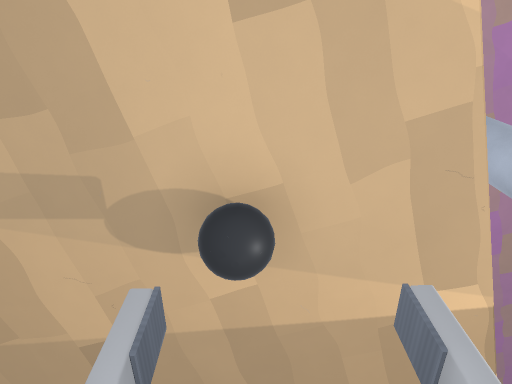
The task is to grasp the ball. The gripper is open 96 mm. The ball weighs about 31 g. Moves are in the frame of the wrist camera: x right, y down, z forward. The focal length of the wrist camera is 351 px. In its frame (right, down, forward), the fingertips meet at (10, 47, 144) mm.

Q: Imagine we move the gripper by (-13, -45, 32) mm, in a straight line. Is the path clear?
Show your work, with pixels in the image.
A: Path of the gripper's tip: (280, 306) to (250, 196)
Height above the table: 93 mm to 45 mm
Nothing is in the way.
Answer: Yes.
